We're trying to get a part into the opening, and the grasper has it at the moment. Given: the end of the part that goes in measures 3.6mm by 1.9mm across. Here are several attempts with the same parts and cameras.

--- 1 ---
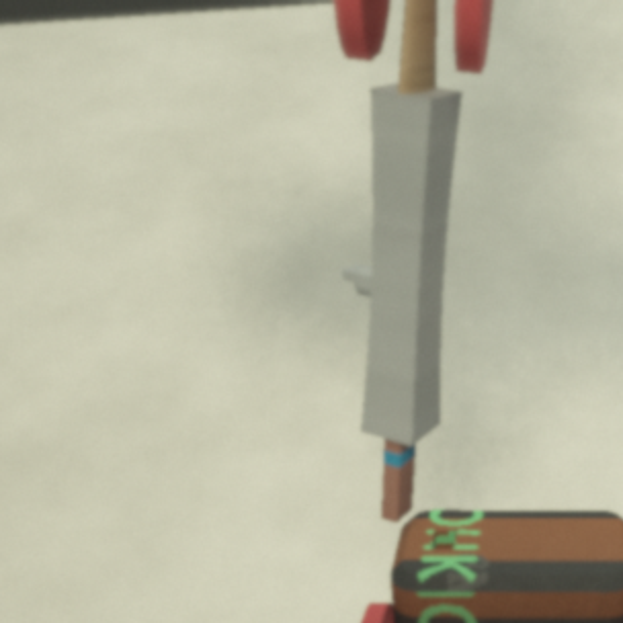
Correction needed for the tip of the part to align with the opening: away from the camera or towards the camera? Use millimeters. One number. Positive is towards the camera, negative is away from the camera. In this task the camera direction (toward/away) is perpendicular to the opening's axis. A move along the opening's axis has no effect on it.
-4.0
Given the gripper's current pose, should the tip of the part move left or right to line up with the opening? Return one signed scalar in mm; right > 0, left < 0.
4.9
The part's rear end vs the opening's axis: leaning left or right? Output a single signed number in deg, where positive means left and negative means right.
-6.2
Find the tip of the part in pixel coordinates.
[396, 514]

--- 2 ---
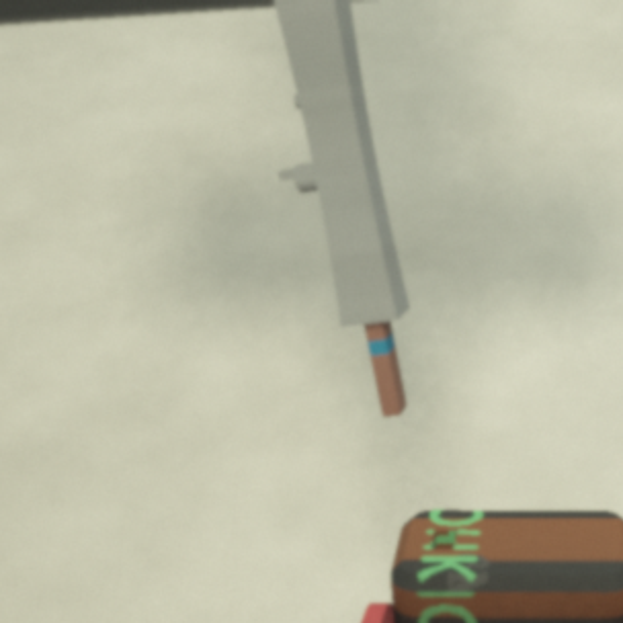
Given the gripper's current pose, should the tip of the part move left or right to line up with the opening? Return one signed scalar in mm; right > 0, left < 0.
4.3
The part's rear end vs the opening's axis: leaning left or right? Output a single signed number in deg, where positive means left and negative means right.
6.9
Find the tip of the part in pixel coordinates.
[395, 411]

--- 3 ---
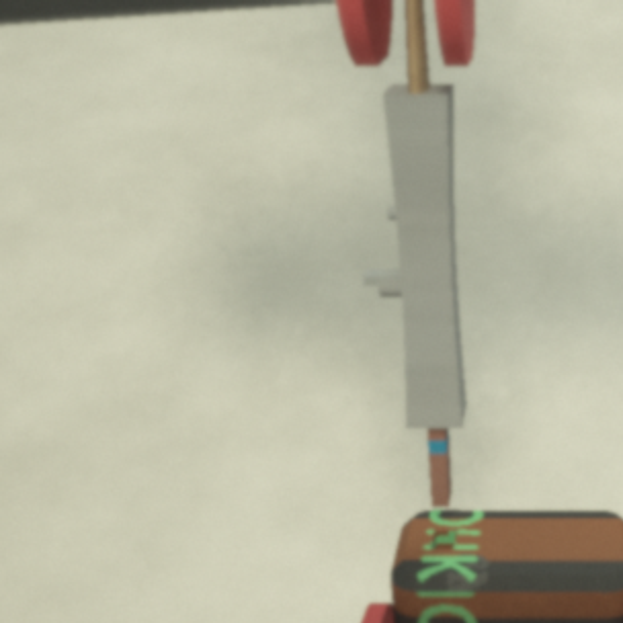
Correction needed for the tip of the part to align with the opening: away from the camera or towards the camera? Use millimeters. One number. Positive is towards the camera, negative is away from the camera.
0.0
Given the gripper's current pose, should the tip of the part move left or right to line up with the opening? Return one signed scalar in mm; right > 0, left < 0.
0.0
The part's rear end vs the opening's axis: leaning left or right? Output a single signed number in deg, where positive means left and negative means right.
0.0
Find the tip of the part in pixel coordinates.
[441, 499]

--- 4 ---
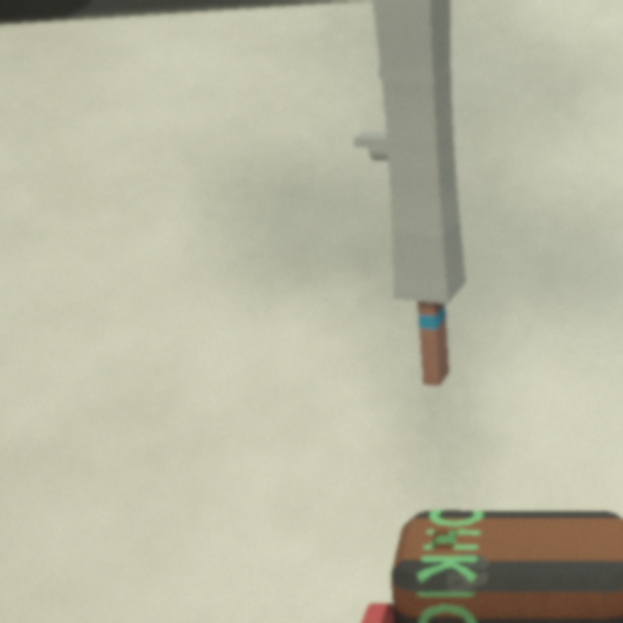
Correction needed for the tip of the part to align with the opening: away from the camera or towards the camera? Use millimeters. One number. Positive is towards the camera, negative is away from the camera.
4.6
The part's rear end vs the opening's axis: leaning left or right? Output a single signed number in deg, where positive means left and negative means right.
0.5
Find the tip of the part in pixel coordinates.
[436, 379]

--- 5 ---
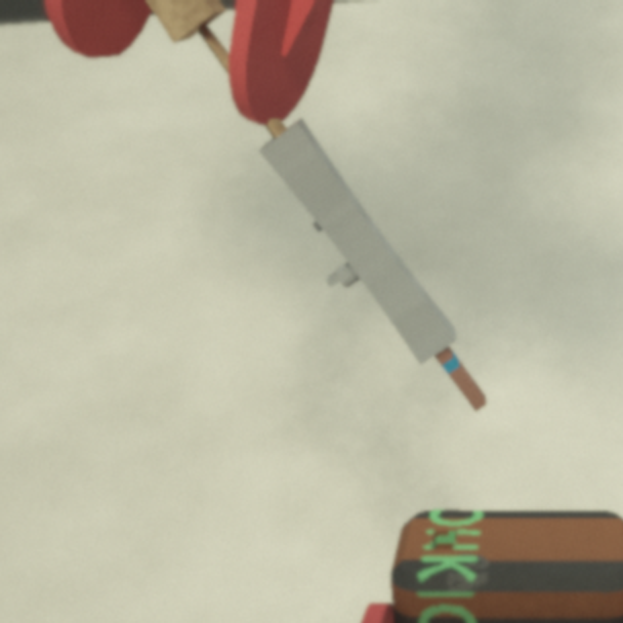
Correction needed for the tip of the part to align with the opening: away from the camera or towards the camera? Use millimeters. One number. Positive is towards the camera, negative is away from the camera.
32.3
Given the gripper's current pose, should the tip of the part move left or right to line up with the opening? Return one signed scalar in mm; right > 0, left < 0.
-5.2
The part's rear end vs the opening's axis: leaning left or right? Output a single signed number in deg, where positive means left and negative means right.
32.7
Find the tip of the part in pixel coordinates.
[480, 403]

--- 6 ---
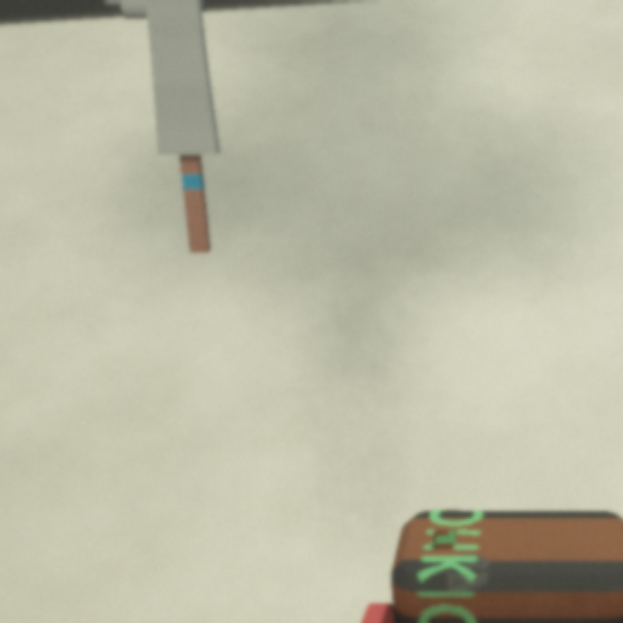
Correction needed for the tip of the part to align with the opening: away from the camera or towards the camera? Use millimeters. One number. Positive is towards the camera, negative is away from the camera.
16.6
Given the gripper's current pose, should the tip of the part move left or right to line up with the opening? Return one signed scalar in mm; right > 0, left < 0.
22.6
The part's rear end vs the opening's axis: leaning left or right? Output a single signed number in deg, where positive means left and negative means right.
-1.8
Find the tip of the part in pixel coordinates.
[200, 251]
